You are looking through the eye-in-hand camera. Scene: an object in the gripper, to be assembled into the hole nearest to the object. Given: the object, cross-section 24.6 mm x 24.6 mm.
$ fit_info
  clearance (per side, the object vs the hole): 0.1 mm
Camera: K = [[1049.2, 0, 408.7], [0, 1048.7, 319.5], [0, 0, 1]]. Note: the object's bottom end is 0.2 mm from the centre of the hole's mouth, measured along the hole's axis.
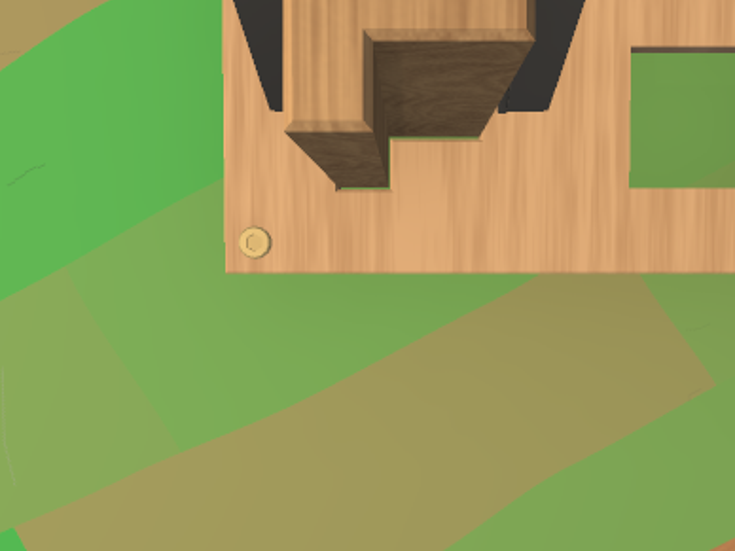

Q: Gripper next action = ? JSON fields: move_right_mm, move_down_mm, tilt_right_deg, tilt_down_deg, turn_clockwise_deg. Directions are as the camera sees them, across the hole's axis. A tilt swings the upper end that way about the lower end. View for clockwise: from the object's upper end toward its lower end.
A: {"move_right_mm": 0.0, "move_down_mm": 0.0, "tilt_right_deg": 0, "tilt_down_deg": 0, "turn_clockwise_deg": 0}
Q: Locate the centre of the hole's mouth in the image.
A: (409, 117)
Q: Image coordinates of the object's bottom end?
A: (409, 117)
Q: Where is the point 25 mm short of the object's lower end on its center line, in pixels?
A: (409, 95)
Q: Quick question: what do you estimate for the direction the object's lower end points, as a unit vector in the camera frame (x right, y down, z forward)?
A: [0.00, -0.06, 1.00]
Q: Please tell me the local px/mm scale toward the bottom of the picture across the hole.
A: 5.7
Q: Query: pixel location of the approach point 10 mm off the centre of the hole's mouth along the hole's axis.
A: (409, 109)
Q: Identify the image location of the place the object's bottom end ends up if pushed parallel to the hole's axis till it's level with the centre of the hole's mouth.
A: (409, 117)
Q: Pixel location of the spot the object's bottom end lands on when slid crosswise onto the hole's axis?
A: (409, 117)
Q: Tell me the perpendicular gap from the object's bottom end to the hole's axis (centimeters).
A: 0.00
